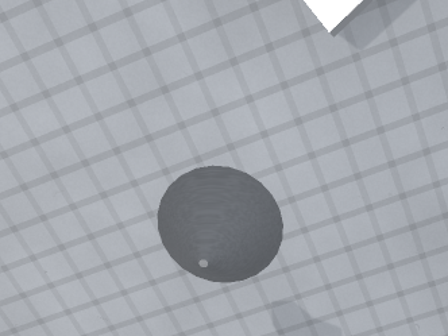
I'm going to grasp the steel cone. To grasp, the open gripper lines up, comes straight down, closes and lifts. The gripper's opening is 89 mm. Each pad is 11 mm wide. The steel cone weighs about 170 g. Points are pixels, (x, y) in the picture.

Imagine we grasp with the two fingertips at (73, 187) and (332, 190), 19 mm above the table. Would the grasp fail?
Yes
